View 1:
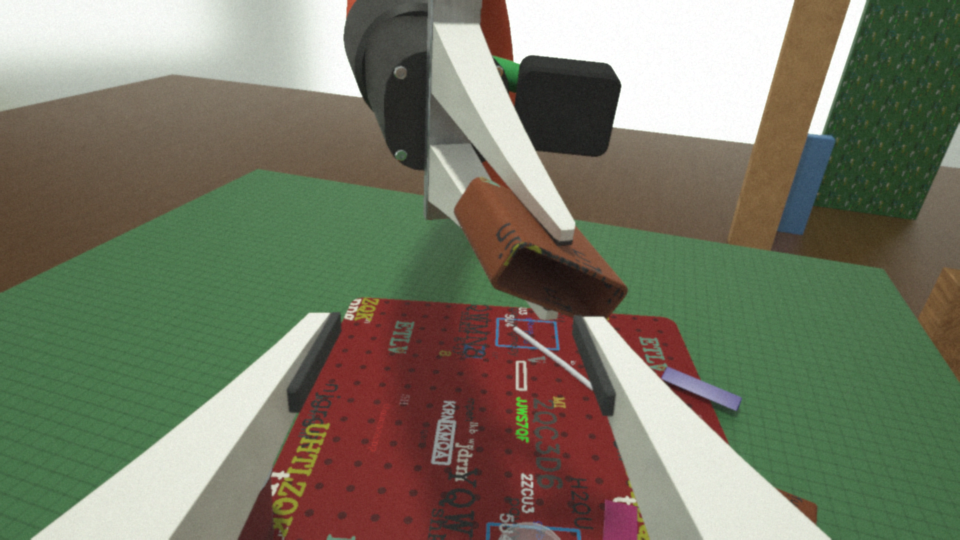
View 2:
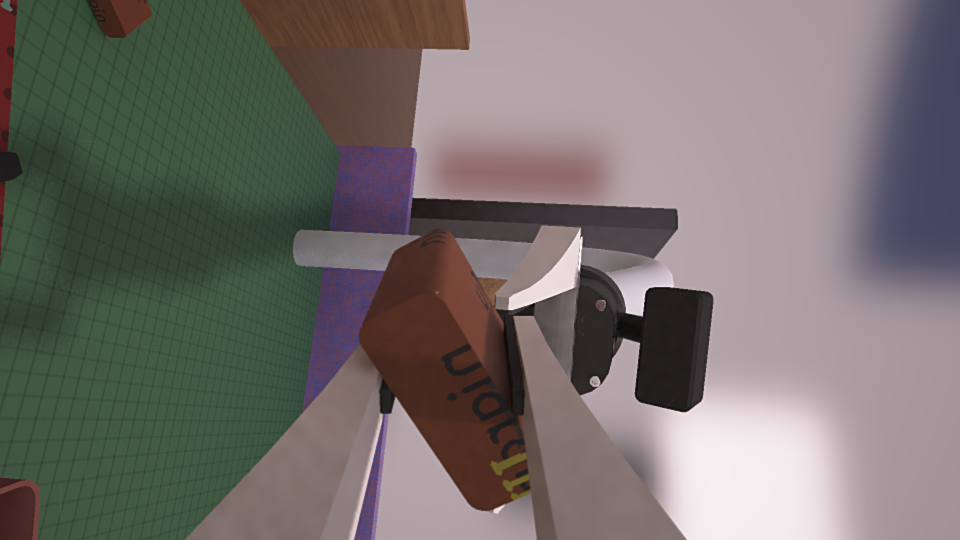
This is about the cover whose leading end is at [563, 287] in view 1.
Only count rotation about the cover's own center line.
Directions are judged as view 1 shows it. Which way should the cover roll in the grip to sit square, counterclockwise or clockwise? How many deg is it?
29° counterclockwise
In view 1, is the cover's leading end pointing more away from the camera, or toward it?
Toward
